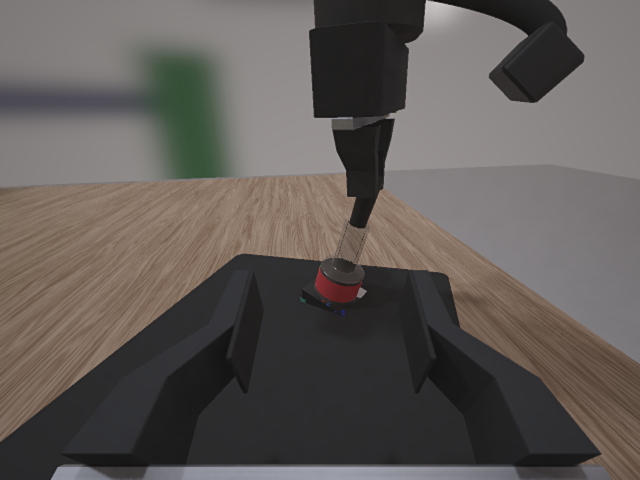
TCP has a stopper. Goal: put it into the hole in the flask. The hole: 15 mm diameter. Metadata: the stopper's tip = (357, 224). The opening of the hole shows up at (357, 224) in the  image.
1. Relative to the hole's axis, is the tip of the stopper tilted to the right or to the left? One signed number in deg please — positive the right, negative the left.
0
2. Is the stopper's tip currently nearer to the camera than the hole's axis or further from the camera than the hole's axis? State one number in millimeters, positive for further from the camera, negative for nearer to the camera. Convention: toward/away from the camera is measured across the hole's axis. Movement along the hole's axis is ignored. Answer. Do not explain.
0.0
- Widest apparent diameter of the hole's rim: 20 px
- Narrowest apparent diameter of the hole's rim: 9 px
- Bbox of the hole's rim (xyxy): [348, 219, 367, 229]
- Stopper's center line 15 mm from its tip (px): (363, 206)
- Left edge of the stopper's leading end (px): (349, 221)
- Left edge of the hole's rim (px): (348, 221)
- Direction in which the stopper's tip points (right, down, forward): [-0.24, 0.82, 0.52]
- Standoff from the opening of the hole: 0.2 mm
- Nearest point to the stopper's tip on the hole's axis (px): (357, 224)
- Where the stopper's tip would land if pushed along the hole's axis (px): (357, 224)
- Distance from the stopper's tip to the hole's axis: 0.2 mm
